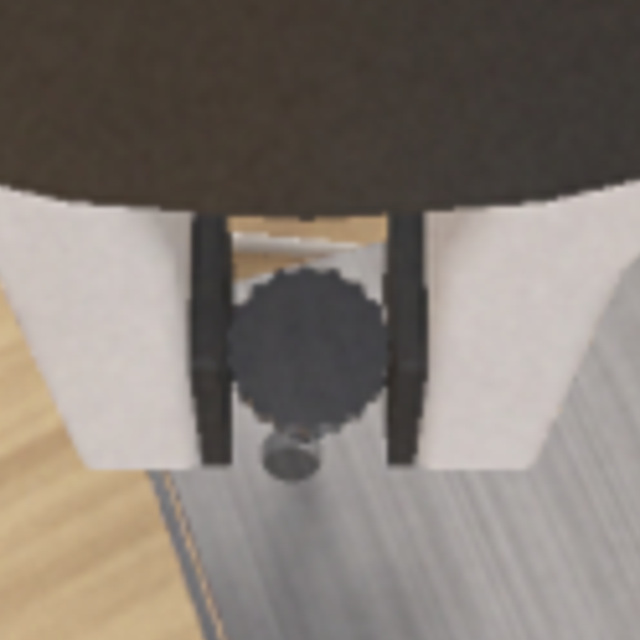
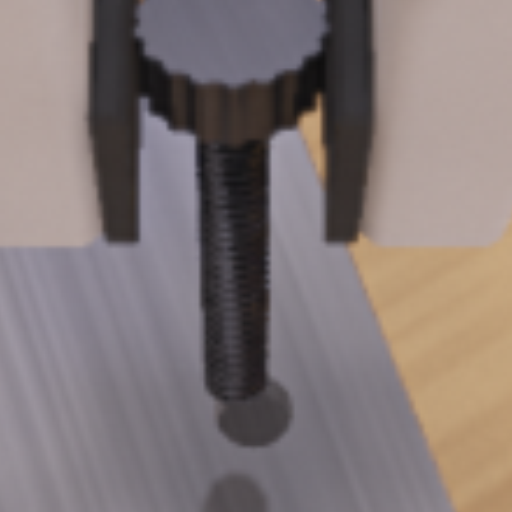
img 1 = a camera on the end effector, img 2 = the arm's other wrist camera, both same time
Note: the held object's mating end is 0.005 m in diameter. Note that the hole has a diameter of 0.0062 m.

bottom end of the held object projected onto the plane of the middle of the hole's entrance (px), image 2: (238, 413)
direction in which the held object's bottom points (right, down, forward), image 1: [-0.01, 0.07, 1.00]
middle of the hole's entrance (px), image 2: (253, 410)
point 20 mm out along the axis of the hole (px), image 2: (248, 315)
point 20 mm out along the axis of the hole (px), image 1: (295, 350)
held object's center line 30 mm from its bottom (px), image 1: (308, 359)
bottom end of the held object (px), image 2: (236, 381)
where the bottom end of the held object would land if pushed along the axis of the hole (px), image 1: (303, 451)
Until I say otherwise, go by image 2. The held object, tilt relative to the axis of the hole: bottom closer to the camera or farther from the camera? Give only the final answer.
closer
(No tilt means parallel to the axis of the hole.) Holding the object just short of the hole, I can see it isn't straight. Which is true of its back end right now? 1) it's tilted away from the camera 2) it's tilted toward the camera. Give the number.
1
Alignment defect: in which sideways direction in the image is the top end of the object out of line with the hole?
Right
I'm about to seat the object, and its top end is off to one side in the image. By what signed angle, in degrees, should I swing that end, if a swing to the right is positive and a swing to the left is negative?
-2°
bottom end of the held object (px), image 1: (305, 417)
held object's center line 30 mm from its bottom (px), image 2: (232, 81)
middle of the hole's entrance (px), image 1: (291, 453)
